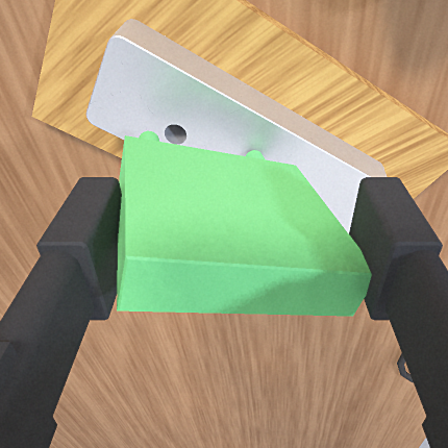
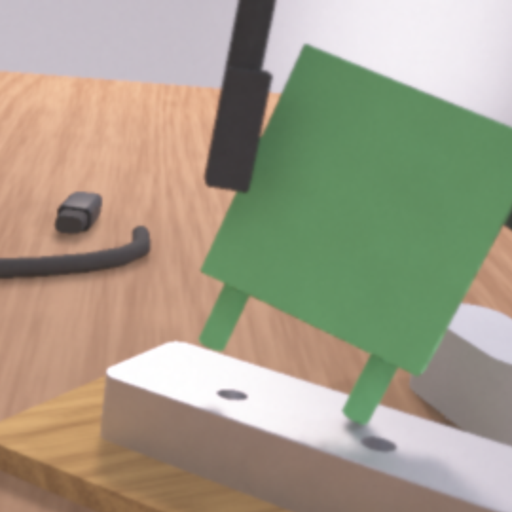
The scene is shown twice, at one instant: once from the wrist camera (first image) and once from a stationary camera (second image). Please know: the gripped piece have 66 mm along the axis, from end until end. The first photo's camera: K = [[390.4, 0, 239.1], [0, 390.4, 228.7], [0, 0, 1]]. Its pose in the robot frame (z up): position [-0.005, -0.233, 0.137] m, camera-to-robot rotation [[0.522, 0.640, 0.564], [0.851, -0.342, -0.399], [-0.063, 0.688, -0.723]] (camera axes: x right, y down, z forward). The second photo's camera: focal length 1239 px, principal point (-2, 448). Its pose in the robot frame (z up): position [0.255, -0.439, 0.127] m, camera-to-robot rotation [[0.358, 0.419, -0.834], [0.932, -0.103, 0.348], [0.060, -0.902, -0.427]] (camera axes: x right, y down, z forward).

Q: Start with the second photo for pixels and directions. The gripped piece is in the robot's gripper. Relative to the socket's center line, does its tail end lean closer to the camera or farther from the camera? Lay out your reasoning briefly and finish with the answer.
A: If it were straight, the gripped piece would be seen about 69° from end-on
It's seen about 78° from end-on
Its tail end leans 78 - 69 = 9° farther from the camera, so its tip points closer to the camera
Answer: farther
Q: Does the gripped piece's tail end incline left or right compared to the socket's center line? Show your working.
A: Tip at (280, 382)
50 mm back along its center line: (387, 167)
If it were straight, that would be at (319, 153)
The difference has a component of 70.6 px right
At about 5.05 px/mm, that's 70.6 / 5.05 = 14.0 mm
Its tail end leans asin(14.0 / 50) = 16° that way, so its tip points left
Answer: right
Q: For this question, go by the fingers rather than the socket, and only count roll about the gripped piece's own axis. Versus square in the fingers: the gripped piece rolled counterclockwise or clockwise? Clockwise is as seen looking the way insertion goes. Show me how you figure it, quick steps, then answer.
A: Across its tip, its midline runs from (198, 340) to (366, 425)
Square in the fingers, that would run from (194, 344) to (367, 419)
So it's rolled about 17° clockwise
Answer: clockwise
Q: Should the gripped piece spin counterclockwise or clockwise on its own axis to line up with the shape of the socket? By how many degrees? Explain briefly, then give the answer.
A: Across its tip, its midline runs from (198, 340) to (366, 425)
Matched to the socket, that would run from (205, 339) to (361, 427)
So it's rolled about 12° counterclockwise
Answer: 12° clockwise
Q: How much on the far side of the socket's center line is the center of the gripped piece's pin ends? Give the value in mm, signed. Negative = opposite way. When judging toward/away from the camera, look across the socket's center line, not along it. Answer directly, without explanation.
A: 6.1
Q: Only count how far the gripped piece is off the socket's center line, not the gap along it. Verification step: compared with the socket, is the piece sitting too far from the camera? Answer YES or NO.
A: YES
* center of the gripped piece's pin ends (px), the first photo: (203, 149)
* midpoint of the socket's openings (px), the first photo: (222, 158)
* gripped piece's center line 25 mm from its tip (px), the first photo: (218, 187)
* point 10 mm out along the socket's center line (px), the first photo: (219, 175)
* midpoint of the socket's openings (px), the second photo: (302, 418)
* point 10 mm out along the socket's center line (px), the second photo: (310, 375)
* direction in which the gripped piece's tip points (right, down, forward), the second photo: [-0.37, 0.87, 0.34]
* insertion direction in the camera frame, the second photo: [-0.06, 0.90, 0.43]
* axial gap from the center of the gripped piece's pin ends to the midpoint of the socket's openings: 5.2 mm
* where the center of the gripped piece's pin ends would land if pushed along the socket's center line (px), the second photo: (276, 403)
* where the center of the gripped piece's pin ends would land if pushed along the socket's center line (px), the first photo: (205, 141)
